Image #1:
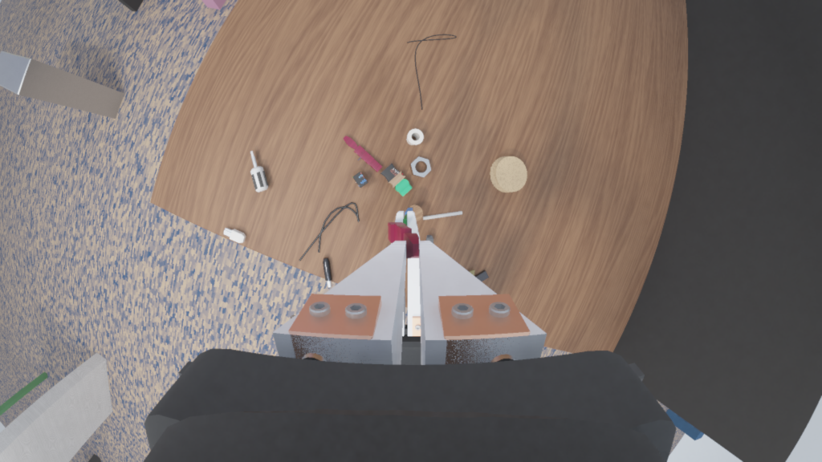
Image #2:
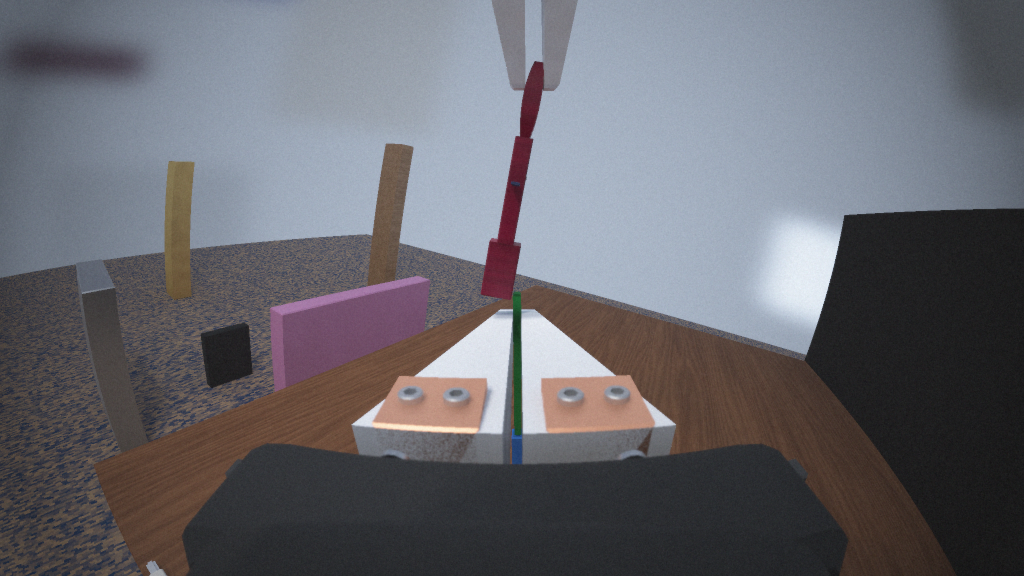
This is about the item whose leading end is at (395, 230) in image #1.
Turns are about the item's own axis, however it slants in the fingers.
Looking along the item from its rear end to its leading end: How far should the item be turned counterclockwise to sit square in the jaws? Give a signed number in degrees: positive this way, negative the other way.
0

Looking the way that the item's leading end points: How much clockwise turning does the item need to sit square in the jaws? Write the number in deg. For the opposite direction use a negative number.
0
